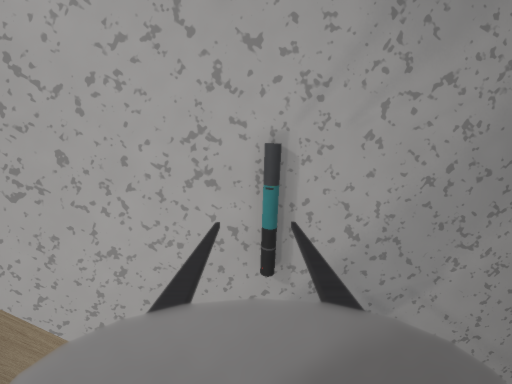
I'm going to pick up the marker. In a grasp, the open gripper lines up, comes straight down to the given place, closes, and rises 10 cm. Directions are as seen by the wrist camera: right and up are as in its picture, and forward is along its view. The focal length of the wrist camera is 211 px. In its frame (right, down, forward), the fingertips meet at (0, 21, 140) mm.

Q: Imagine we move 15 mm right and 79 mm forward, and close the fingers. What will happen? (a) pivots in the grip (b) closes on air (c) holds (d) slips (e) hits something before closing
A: c

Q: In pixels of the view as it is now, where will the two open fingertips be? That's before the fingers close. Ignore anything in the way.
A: (247, 212) and (293, 212)

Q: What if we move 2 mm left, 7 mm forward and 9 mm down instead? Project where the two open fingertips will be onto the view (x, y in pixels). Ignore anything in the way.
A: (218, 235) and (285, 234)

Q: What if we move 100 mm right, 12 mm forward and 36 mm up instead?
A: (361, 171) and (426, 171)

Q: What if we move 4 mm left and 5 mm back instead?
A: (211, 225) and (285, 225)
